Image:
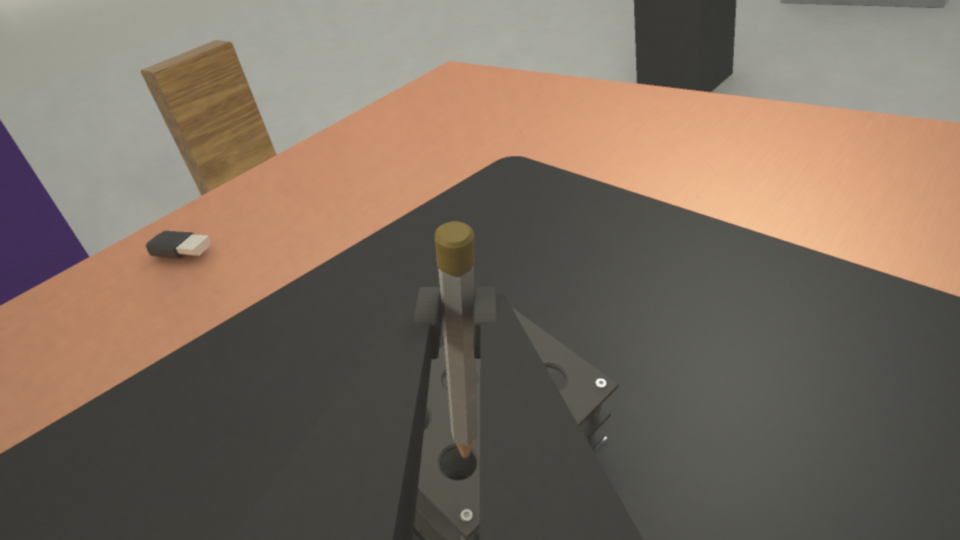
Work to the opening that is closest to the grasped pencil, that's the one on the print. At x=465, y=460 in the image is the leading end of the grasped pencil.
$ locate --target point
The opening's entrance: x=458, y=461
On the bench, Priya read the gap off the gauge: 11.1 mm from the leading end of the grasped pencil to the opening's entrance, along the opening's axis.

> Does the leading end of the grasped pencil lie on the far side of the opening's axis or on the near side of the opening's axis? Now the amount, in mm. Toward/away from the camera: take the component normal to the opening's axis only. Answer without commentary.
Near side, 5.3 mm
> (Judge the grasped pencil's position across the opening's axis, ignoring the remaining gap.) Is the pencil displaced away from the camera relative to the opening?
No
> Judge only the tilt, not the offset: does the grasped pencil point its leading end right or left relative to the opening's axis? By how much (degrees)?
Right, 0.4°
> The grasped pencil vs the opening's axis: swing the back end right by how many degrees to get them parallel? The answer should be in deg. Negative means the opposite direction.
+0.4
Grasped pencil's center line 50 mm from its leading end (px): x=461, y=383
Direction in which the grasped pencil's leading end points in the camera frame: [0.01, 0.70, 0.72]
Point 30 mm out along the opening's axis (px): x=456, y=421
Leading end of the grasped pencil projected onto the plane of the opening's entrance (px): x=466, y=474
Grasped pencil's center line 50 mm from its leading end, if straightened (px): x=462, y=383
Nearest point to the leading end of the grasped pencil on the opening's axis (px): x=457, y=447
